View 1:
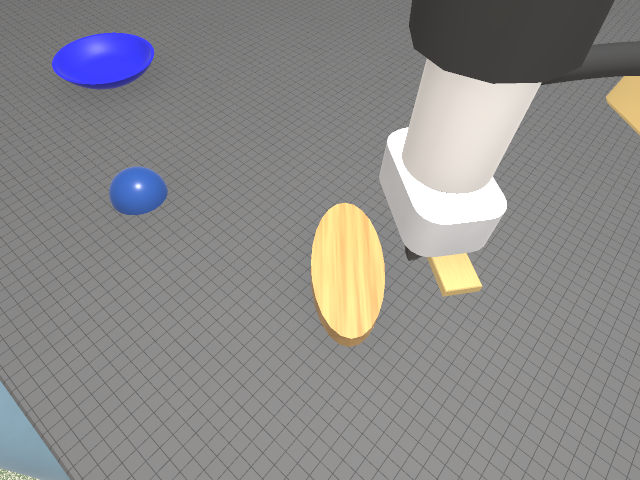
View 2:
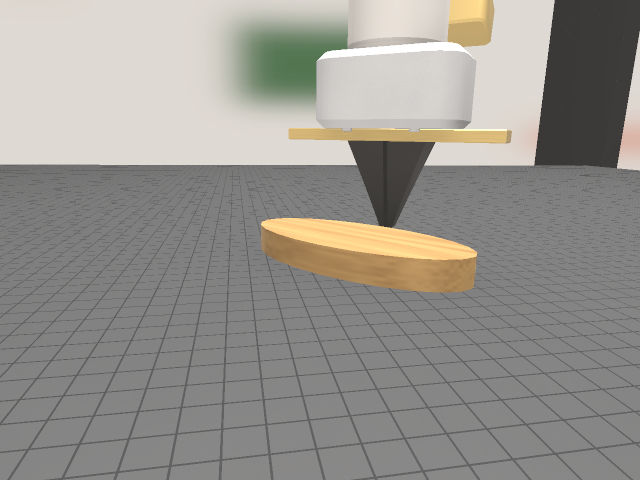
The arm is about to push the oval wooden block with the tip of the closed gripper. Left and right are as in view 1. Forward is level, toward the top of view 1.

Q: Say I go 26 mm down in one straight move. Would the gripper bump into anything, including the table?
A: Yes
